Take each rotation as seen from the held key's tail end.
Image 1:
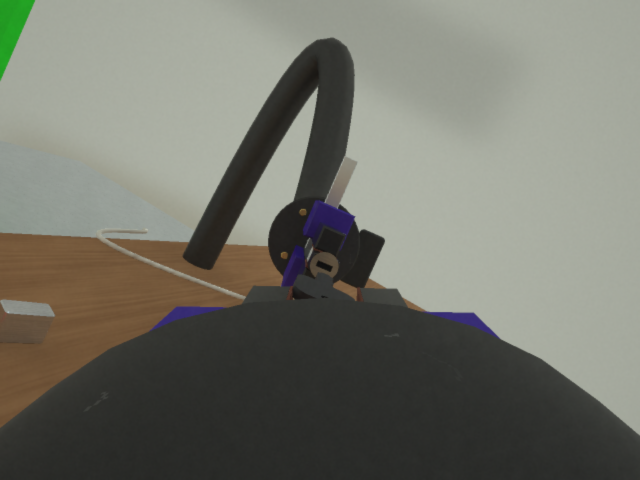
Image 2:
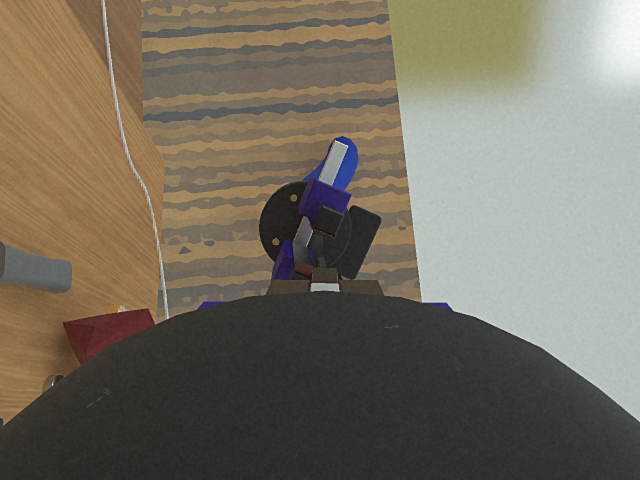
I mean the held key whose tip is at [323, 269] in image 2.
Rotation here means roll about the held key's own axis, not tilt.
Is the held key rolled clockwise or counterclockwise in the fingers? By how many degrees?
clockwise, 23 degrees
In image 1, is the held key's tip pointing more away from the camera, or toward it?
away
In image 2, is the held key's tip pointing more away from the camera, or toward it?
toward
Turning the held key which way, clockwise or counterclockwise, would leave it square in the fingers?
counterclockwise
